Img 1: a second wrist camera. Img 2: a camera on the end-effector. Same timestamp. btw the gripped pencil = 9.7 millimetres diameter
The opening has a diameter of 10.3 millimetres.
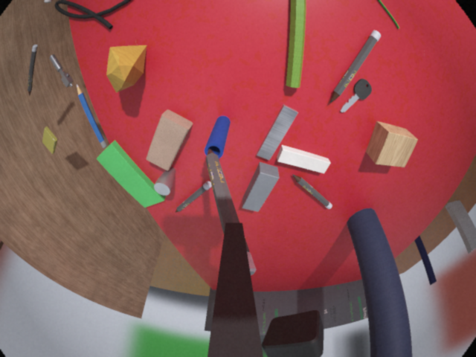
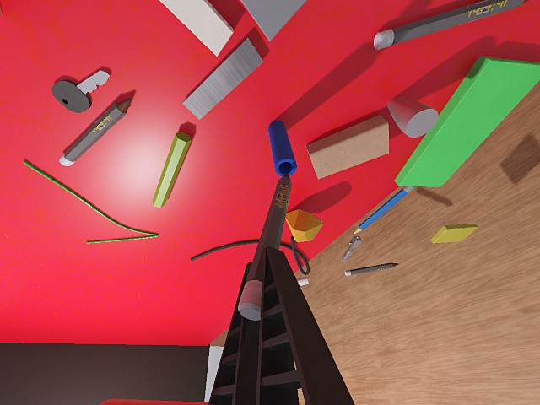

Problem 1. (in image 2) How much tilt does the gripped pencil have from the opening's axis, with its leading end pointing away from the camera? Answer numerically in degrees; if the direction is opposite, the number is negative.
14
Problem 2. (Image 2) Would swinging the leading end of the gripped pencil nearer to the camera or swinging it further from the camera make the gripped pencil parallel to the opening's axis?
Nearer
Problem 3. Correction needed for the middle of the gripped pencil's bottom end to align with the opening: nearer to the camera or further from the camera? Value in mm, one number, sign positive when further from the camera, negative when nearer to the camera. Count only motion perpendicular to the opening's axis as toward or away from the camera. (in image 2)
-4.4
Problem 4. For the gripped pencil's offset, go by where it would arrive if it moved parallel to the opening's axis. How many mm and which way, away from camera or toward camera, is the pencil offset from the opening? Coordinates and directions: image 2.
4.4 mm away from the camera.
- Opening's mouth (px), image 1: (213, 151)
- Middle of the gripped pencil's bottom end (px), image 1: (209, 149)
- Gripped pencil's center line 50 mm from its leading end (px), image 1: (221, 192)
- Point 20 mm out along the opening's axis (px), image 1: (209, 166)
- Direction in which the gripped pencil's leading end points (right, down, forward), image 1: [-0.25, -0.66, 0.71]
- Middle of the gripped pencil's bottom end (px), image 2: (287, 173)
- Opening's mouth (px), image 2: (285, 168)
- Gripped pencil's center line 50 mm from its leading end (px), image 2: (276, 217)
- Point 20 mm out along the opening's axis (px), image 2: (290, 187)
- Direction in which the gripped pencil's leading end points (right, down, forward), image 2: [0.21, -0.56, 0.80]
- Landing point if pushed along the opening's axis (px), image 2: (287, 172)
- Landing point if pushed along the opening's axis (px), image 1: (209, 148)
